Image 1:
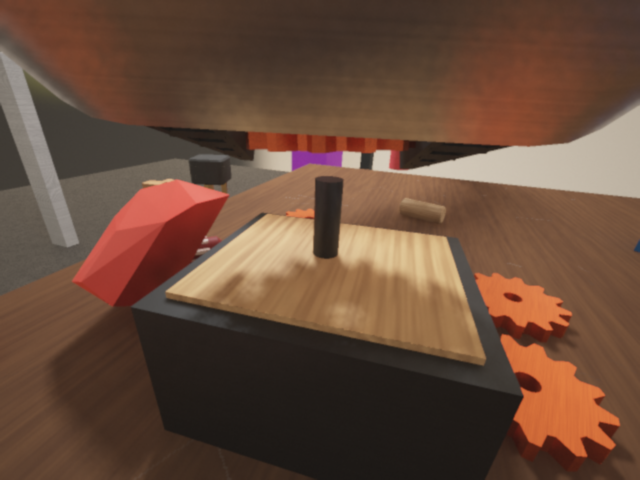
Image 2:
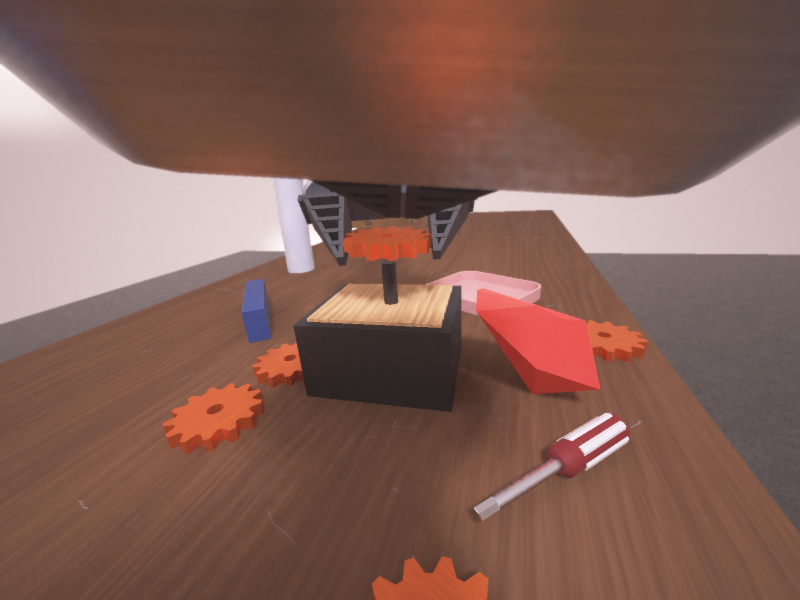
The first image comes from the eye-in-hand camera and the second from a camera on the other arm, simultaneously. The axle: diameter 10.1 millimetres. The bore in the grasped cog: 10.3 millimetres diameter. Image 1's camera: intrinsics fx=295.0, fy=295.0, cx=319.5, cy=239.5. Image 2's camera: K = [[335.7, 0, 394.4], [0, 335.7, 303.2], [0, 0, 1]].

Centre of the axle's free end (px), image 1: (329, 179)
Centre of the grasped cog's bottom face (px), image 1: (329, 146)
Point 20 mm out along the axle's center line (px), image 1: (332, 117)
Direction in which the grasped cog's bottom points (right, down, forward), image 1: [0.00, 0.93, 0.36]
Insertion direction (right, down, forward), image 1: [-0.04, 0.91, 0.41]
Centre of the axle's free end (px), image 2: (388, 262)
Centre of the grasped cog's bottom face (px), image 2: (387, 248)
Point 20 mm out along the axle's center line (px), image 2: (386, 232)
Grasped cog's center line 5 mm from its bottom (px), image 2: (387, 240)
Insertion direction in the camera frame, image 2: [0.07, 0.93, 0.36]
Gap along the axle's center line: 10 mm
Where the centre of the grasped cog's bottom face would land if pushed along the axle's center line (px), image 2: (388, 263)
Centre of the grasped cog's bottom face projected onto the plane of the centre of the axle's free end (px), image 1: (328, 176)

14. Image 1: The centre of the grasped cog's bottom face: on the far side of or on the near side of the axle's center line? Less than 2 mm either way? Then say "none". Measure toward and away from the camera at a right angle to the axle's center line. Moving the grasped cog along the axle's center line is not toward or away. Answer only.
Far side

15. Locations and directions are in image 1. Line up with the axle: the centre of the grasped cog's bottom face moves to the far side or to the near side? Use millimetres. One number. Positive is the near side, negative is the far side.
+4

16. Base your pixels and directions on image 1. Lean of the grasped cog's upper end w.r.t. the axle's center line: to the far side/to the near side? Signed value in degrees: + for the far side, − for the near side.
+3

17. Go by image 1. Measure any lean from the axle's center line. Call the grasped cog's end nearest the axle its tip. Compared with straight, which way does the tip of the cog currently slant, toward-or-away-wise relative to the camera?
Toward the camera

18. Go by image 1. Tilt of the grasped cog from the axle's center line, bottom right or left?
Right

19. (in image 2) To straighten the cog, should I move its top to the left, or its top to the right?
Top to the left

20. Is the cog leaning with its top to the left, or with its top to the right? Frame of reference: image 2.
Top to the right
